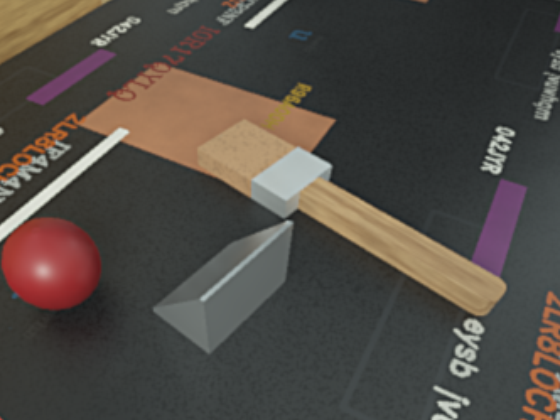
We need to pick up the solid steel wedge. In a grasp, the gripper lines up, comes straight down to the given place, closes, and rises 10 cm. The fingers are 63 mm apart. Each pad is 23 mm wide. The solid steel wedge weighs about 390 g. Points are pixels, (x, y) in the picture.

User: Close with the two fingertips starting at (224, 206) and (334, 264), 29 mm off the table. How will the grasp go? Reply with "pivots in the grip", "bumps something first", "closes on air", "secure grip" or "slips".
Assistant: pivots in the grip
